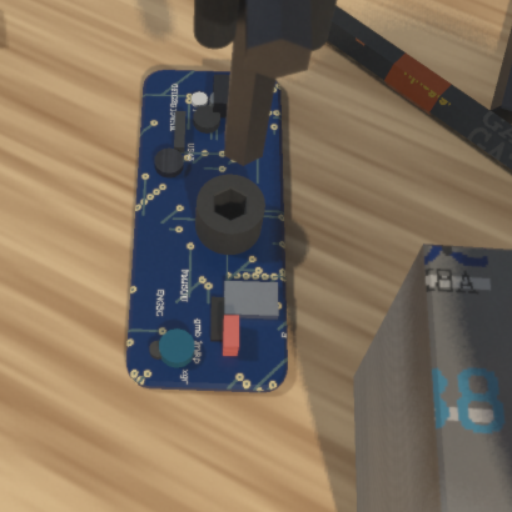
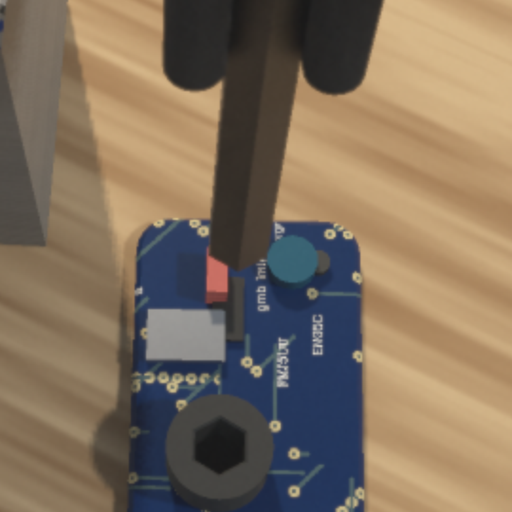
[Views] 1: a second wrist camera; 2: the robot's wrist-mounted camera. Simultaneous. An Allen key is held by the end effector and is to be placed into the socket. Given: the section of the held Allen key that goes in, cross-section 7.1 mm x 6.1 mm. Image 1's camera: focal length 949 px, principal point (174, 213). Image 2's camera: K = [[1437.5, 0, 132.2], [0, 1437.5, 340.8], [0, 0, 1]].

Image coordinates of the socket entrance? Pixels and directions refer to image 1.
(230, 203)
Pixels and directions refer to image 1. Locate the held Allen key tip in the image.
(243, 147)
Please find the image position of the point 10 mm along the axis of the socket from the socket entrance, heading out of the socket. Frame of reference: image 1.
(234, 178)
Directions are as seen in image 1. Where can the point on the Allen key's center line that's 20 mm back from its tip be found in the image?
(251, 83)
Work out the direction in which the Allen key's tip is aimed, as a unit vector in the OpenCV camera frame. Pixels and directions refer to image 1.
[0.01, 0.39, 0.92]
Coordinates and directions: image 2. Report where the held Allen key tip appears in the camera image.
(237, 243)
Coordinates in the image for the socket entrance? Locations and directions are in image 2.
(219, 446)
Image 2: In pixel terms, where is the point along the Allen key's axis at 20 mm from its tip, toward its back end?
(250, 146)
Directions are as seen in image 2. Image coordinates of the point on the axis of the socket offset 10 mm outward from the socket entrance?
(222, 427)
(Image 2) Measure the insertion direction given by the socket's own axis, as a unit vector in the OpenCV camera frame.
[0.03, 0.30, 0.95]
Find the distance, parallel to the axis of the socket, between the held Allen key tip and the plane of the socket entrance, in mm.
40.4 mm
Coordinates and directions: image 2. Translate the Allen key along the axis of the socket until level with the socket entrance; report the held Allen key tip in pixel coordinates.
(224, 354)
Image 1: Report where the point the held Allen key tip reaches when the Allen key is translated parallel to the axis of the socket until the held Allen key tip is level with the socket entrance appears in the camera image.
(228, 258)
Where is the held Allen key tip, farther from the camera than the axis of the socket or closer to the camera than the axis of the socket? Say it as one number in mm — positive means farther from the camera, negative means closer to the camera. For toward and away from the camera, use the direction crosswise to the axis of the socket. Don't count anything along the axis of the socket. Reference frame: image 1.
-12.6
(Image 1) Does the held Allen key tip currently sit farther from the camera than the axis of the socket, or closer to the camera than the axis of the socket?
closer
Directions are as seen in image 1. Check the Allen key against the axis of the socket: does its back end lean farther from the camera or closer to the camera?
closer
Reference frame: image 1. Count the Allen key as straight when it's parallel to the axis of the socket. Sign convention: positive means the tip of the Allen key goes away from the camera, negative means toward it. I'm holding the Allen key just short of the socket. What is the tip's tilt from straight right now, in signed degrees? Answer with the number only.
6
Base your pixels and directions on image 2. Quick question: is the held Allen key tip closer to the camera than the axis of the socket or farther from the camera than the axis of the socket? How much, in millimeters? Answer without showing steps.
12.5 mm farther
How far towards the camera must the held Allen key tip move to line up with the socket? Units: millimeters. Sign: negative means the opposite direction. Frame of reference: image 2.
12.5
